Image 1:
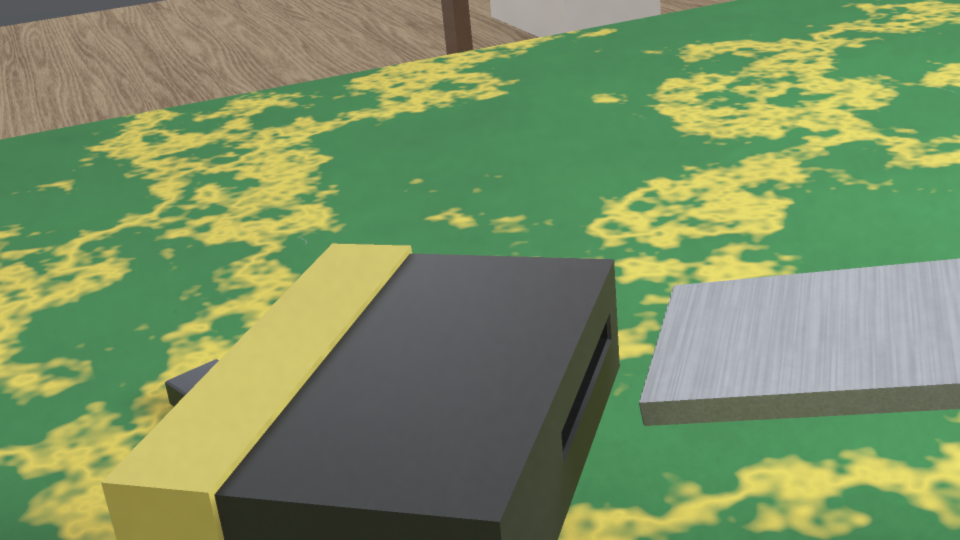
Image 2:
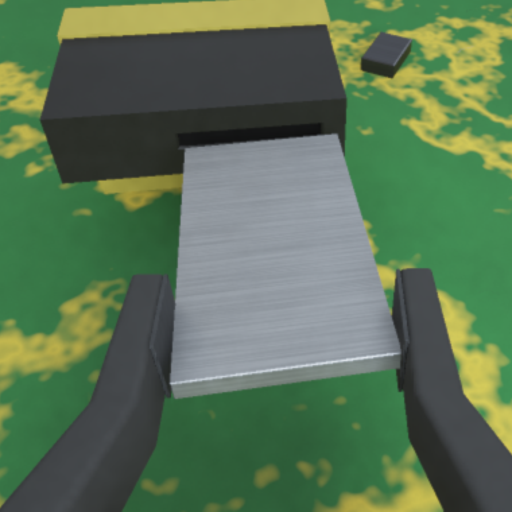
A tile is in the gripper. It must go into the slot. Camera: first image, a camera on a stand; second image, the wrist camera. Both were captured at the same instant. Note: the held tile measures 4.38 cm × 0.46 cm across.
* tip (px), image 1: (659, 350)
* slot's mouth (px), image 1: (588, 382)
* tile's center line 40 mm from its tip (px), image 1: (887, 332)
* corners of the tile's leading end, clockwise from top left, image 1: (673, 285), (677, 306), (643, 426), (638, 402)
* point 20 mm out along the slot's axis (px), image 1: (696, 388)
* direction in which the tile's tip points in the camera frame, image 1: [-0.94, 0.10, 0.34]
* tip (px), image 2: (262, 147)
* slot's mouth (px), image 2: (251, 136)
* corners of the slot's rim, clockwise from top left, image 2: (177, 135), (321, 124), (321, 137), (179, 147)
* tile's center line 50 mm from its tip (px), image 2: (275, 261)
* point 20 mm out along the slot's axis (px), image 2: (255, 179)
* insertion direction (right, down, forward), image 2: [-0.15, -0.68, 0.71]
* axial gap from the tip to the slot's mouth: 13.0 mm
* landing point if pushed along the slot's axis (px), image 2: (259, 120)
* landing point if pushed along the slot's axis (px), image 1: (590, 346)
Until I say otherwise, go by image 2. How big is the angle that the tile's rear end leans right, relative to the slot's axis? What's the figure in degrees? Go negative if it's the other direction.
0
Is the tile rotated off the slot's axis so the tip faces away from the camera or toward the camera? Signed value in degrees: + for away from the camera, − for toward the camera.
8
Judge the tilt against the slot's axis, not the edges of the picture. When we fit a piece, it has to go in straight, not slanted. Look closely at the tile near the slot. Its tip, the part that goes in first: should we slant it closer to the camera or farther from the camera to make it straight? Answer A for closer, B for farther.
A
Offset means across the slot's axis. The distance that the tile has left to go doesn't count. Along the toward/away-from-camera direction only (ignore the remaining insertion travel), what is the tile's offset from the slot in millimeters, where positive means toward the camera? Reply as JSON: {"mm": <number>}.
{"mm": 5.9}
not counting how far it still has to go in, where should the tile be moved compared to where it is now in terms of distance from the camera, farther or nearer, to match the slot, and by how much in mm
farther, 5.9 mm
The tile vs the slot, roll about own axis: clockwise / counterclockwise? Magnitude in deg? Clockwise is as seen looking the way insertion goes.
counterclockwise, 1°
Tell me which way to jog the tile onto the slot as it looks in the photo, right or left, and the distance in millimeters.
Left, 3.1 millimeters
